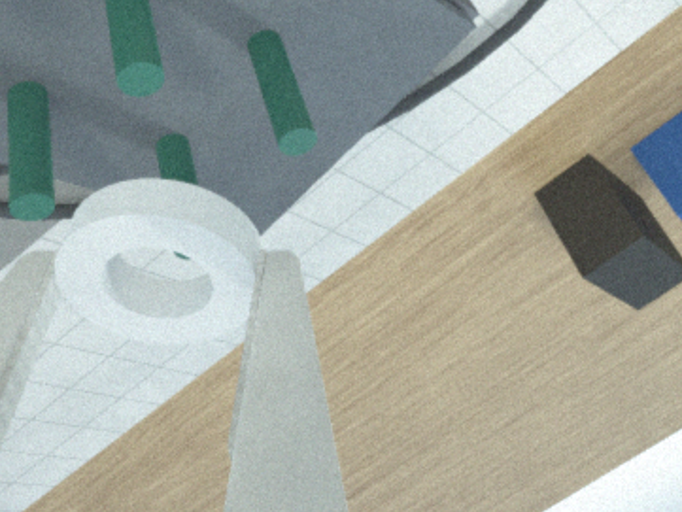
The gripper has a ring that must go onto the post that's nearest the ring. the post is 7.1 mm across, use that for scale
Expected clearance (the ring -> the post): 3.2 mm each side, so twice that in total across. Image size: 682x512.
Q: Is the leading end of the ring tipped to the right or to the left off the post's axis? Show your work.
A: Leading end at (168, 246)
10 mm back along its center line: (150, 310)
If it were straight, that would be at (179, 312)
The difference has a component of 28.6 px to the left
At about 8.78 px/mm, that's 28.6 / 8.78 = 3.3 mm
Its rear end leans asin(3.3 / 10) = 19° that way, so its leading end points to the right
Answer: right

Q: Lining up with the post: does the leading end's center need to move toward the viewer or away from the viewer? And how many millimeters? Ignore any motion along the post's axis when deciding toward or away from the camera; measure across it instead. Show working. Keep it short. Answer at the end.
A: Leading end at (168, 246), post at (140, 79)
Gap along the axis ≈ 31.1 mm
Pushed straight on, it lands at (140, 84)
Its miss has a component of 4.3 px away from the viewer
Scale that way ≈ 4.83 px/mm
Offset = 4.3 / 4.83 = 0.9 mm
Answer: 0.9 mm toward

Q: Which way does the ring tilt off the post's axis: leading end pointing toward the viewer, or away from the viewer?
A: away

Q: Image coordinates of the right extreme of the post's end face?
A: (164, 76)

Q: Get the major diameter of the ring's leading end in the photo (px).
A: 195

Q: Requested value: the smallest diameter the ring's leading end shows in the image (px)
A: 126

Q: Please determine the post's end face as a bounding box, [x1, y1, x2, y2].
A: [116, 62, 164, 96]

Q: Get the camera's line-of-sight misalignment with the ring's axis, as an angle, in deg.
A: 50

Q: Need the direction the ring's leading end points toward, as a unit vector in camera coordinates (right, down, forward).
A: [0.00, -0.62, 0.79]
